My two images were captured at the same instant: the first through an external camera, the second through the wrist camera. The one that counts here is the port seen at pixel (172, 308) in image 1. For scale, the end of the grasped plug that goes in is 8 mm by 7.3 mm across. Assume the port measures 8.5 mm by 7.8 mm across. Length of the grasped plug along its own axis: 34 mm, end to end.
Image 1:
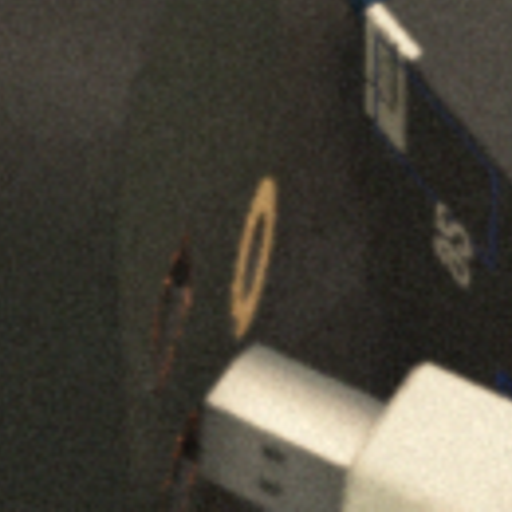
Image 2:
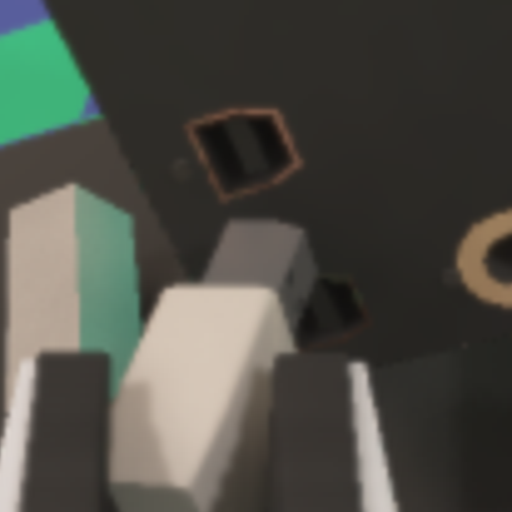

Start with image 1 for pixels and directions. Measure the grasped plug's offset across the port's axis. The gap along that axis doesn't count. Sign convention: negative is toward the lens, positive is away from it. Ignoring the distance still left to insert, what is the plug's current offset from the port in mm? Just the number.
8
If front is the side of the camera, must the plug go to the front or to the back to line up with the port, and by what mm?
To the front, 8 mm.
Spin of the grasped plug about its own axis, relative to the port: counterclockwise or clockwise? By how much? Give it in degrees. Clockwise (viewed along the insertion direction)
clockwise, 7 degrees
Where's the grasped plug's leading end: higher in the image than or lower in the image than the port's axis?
lower
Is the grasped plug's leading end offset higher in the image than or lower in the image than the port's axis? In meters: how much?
lower, 0.006 m
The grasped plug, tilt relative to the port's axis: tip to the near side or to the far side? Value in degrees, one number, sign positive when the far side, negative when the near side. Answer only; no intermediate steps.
7
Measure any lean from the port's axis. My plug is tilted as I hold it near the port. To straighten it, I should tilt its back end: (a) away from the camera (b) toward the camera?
a
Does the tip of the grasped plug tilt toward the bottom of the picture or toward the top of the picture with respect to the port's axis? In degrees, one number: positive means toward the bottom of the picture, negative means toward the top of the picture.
-12
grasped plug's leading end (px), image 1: x=225, y=402
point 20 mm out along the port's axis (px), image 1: x=455, y=368
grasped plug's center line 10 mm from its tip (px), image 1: x=351, y=462
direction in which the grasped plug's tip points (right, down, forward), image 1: [-0.87, -0.35, 0.34]
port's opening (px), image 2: x=245, y=150
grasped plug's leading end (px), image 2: x=275, y=249
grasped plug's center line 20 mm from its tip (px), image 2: x=212, y=401
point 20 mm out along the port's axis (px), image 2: x=228, y=285
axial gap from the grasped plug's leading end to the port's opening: 0.004 m
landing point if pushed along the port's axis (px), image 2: x=277, y=226
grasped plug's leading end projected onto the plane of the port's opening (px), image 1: x=174, y=391
